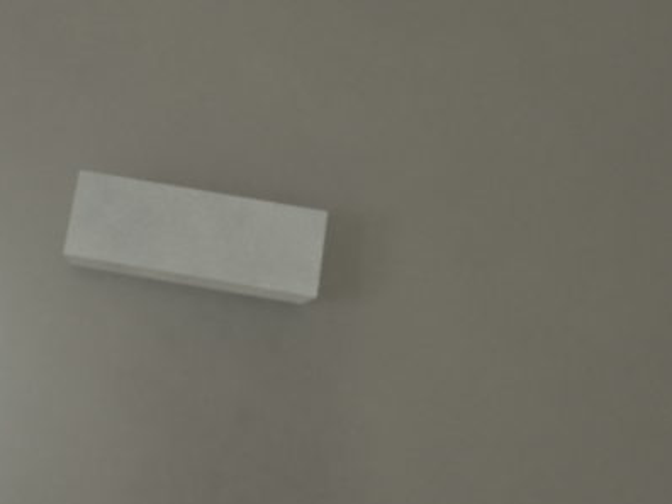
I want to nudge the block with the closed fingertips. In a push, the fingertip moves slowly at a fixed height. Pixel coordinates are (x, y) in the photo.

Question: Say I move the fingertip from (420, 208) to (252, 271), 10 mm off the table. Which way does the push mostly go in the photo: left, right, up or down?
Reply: left

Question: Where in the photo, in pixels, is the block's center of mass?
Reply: (194, 239)

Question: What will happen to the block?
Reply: It slides, and turns clockwise by about 20° (seen from above).
